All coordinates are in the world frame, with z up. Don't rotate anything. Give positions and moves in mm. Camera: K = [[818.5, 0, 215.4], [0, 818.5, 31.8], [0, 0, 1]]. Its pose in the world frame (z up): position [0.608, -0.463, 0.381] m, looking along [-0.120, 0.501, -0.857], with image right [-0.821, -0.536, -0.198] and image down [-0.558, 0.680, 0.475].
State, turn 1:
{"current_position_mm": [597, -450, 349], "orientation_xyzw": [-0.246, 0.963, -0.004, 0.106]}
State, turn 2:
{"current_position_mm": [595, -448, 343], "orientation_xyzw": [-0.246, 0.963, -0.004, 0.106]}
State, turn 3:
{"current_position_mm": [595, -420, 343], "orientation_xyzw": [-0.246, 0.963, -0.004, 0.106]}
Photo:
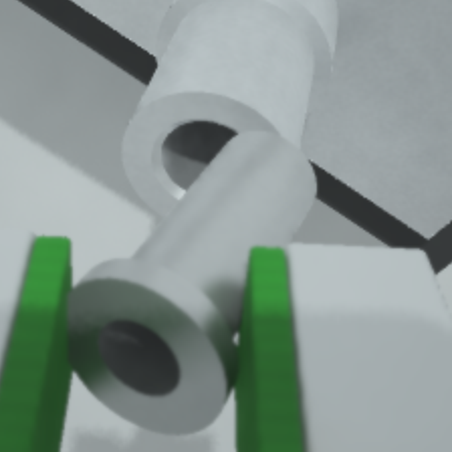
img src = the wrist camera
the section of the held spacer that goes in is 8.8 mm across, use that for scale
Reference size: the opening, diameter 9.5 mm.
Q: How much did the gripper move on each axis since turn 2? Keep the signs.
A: [0, 28, 0]
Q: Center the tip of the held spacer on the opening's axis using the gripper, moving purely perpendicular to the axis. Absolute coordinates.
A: [598, -412, 343]
